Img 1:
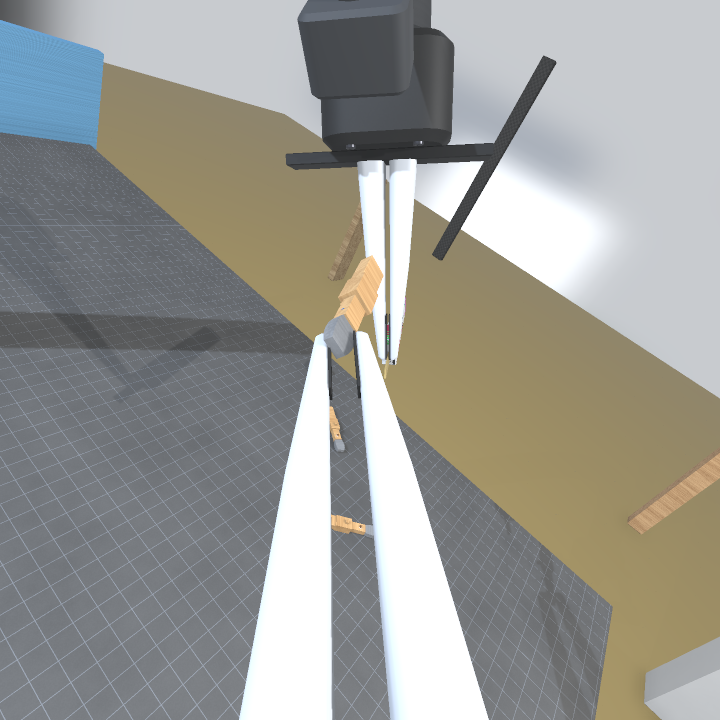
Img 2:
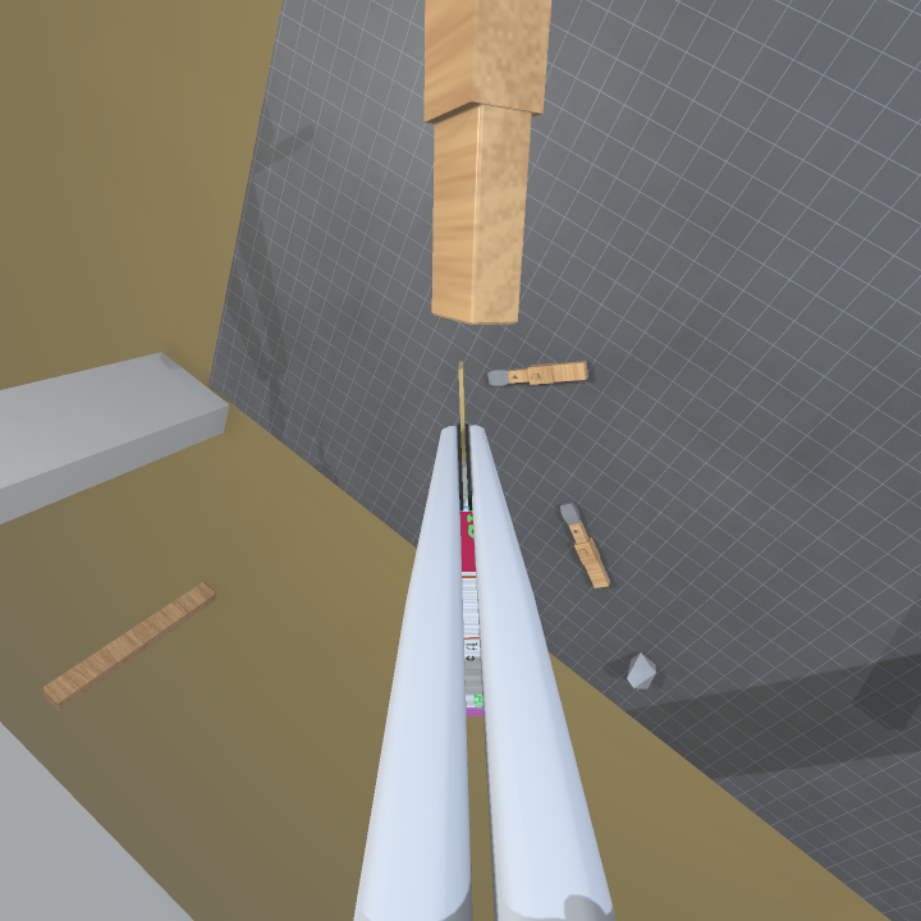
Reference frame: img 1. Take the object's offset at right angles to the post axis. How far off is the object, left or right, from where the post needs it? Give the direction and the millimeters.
21.8 mm left
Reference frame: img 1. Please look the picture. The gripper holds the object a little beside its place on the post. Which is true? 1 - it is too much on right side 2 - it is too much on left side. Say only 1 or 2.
2
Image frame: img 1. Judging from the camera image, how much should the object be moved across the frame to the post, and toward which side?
21.8 mm toward the right
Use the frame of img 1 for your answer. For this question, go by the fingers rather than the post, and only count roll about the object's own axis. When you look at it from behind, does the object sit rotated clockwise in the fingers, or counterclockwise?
counterclockwise
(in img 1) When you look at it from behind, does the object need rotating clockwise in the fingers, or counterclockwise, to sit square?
clockwise
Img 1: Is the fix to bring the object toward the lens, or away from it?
Away from the lens, 64.3 mm.
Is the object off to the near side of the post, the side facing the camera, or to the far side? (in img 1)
near
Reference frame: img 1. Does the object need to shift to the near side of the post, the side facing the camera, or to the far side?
far
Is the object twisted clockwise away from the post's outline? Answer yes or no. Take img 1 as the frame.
No
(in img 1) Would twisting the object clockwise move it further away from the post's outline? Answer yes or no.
No
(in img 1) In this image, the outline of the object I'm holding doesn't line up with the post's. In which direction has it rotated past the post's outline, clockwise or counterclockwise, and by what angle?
Counterclockwise, 28.3°.
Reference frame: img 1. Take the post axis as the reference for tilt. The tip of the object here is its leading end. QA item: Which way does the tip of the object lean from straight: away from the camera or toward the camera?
The tip leans 10.2° toward the camera.
